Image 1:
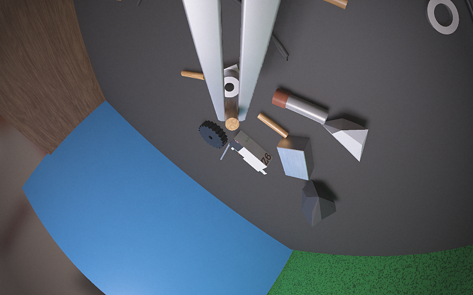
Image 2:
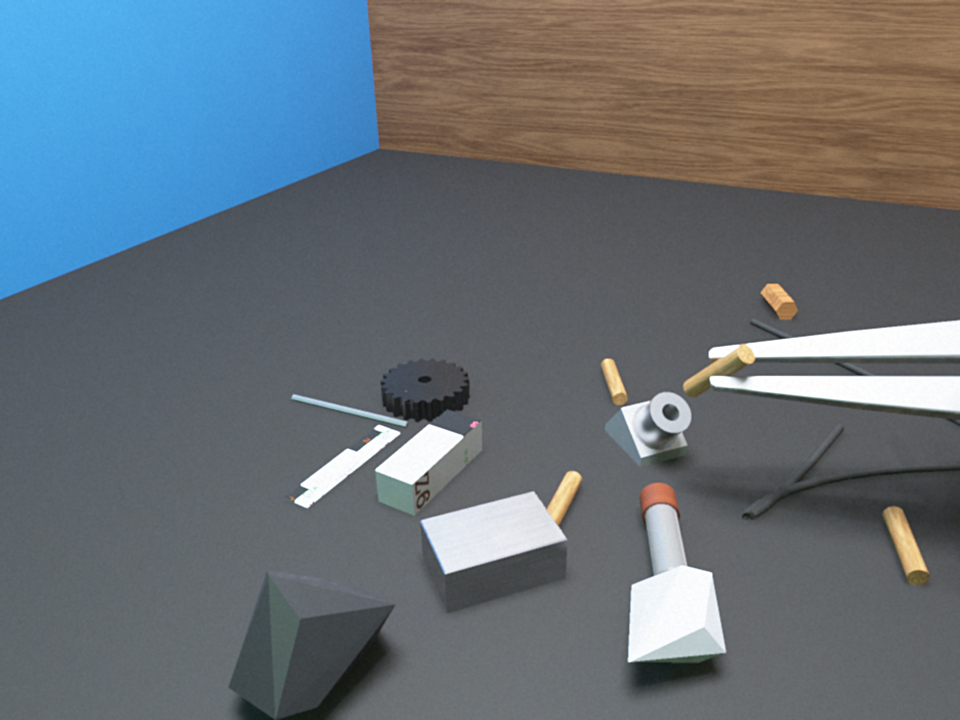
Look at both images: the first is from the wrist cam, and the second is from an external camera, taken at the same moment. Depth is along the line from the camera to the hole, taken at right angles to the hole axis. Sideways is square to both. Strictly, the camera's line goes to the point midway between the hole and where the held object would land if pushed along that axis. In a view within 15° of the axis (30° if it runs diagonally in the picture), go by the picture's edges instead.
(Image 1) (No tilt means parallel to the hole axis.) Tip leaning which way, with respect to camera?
Away from the camera.
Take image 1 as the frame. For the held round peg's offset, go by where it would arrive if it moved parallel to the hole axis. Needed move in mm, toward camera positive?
4 mm
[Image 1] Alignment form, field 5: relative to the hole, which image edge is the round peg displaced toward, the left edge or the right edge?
Right edge
